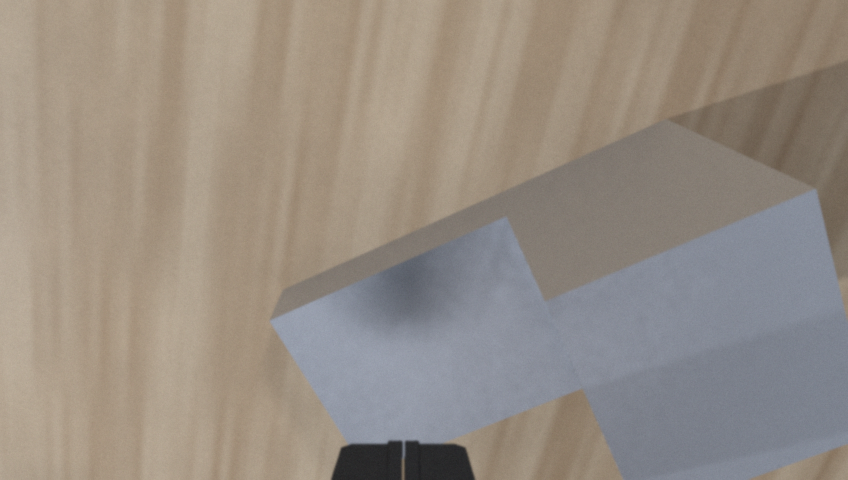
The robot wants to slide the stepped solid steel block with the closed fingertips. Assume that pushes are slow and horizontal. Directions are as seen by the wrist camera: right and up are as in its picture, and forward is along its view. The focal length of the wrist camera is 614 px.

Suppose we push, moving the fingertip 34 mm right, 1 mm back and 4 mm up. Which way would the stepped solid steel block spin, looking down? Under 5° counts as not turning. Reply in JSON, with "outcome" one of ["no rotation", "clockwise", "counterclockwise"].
{"outcome": "counterclockwise"}

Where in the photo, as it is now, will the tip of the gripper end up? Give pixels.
(657, 436)

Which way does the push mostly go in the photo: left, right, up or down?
right

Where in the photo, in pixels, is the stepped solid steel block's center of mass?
(582, 308)

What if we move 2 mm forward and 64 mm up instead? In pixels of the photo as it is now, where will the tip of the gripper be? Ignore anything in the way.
(403, 3)

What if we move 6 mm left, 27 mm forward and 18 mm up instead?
(376, 312)

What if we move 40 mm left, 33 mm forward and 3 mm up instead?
(197, 385)

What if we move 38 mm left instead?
(125, 464)
